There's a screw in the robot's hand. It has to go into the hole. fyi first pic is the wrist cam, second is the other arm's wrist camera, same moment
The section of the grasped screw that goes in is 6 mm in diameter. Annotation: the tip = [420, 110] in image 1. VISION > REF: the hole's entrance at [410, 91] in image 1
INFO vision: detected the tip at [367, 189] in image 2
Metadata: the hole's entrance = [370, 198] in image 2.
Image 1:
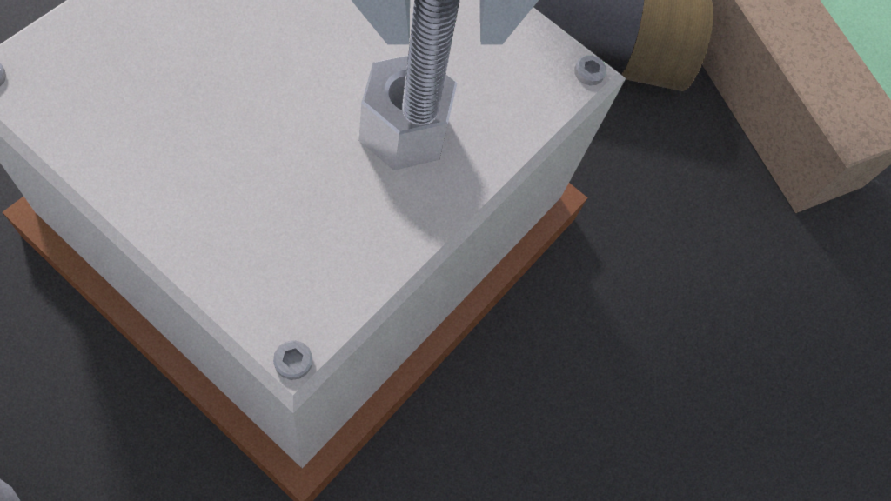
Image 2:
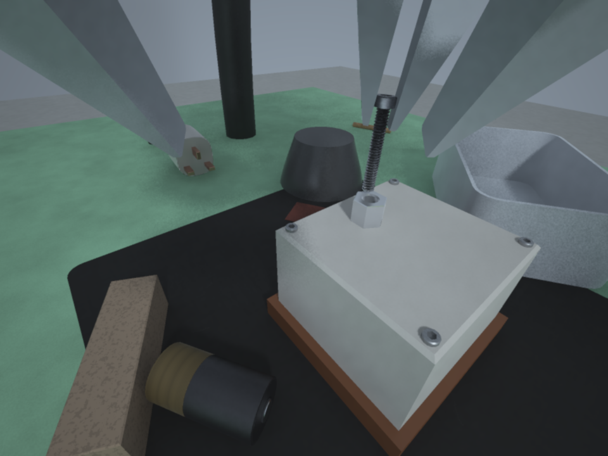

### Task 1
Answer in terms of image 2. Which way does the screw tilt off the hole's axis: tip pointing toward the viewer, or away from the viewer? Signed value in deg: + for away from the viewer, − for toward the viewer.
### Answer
-5
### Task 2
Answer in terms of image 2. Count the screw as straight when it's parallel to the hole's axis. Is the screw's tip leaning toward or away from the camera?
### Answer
It's leaning toward the camera.
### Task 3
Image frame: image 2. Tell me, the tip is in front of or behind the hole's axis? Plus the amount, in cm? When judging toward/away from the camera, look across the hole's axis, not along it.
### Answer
0.46 cm behind
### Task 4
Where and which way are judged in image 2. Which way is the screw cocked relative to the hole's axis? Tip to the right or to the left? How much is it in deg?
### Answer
1 deg left
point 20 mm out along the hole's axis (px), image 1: [422, 12]
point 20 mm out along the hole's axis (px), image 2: [377, 158]
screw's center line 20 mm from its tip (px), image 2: [375, 149]
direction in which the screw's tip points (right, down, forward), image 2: [-0.06, 0.85, 0.53]
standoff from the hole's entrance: 0.19 cm
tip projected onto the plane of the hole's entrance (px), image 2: [367, 193]
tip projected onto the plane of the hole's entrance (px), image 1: [419, 116]
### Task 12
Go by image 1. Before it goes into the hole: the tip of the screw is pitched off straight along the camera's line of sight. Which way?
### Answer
Away from the lens
